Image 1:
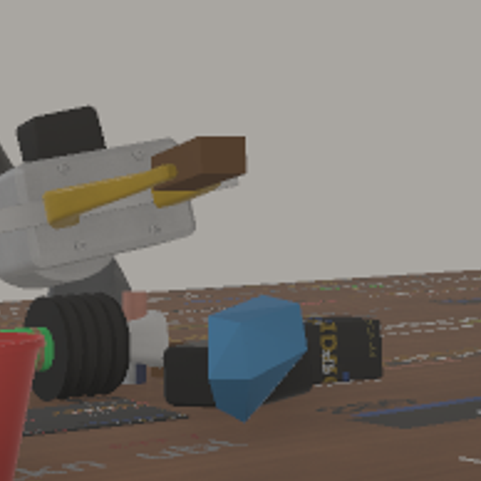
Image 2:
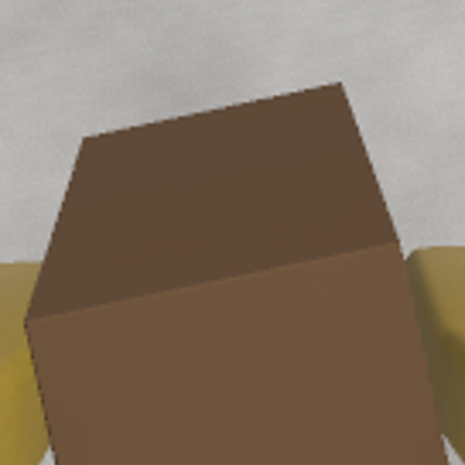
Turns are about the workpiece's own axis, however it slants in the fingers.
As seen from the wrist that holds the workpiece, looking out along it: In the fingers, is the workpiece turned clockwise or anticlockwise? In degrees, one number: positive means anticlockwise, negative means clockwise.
+10

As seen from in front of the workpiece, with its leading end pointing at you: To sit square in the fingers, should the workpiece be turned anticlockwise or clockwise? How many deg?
Anticlockwise, 10°

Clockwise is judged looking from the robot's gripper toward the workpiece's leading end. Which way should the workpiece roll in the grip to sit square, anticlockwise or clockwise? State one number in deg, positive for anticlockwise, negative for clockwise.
-10

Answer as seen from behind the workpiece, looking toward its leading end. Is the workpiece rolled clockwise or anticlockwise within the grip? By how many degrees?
Anticlockwise, 10°

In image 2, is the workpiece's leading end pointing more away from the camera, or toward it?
Away
